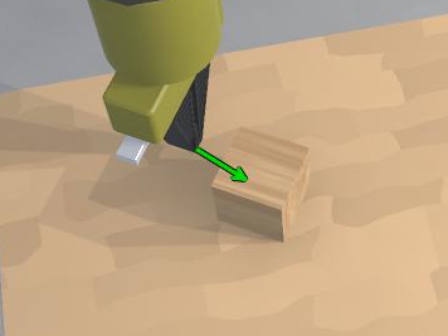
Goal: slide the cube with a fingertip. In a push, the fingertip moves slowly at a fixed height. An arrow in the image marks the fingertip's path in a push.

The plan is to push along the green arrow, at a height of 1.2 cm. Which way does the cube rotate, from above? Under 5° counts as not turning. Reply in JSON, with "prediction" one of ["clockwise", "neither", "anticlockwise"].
{"prediction": "neither"}
